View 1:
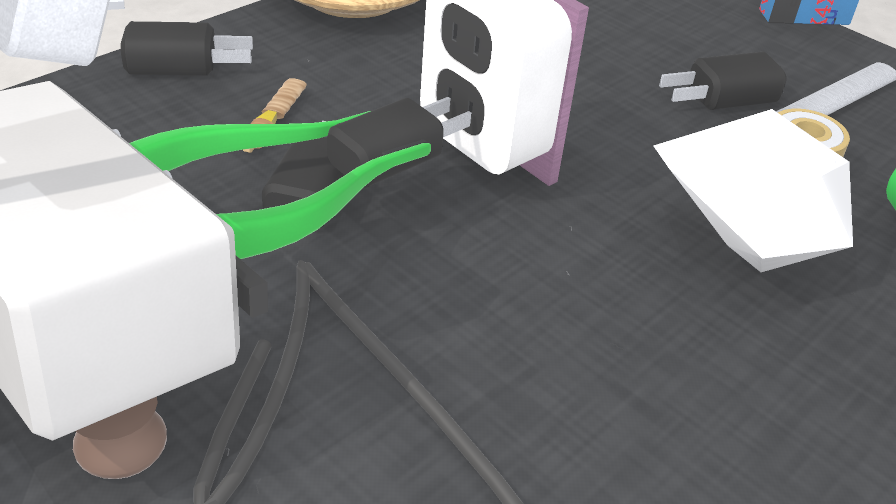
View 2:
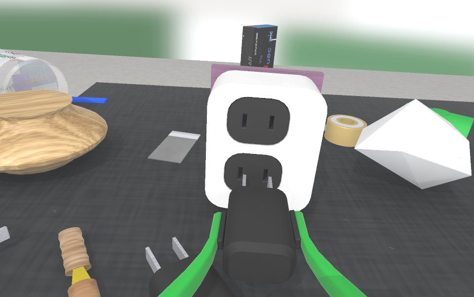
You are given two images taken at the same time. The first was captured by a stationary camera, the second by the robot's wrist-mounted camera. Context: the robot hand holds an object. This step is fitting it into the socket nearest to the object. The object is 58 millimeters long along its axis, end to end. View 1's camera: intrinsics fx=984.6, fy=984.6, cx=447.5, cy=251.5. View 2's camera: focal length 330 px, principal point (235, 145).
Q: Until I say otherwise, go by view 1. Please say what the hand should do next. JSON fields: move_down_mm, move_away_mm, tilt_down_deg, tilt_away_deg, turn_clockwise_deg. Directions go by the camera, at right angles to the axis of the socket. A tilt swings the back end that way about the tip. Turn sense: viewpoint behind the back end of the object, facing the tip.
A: {"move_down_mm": -3.2, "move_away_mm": 0.1, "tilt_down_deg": 0, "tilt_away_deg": 0, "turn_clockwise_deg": 0}

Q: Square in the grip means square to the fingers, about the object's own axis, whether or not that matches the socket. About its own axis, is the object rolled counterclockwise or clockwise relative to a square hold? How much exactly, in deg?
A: 7° clockwise
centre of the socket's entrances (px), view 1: (459, 102)
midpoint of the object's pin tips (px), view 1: (459, 111)
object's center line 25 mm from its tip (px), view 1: (411, 131)
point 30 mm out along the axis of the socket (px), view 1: (401, 126)
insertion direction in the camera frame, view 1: [0.76, -0.39, 0.53]
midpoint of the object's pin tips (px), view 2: (256, 180)
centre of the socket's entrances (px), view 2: (252, 174)
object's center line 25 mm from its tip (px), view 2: (257, 210)
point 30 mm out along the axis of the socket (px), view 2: (252, 211)
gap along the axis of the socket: 2 mm
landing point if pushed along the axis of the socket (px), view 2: (256, 179)
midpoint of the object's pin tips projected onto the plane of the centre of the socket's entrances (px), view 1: (462, 109)
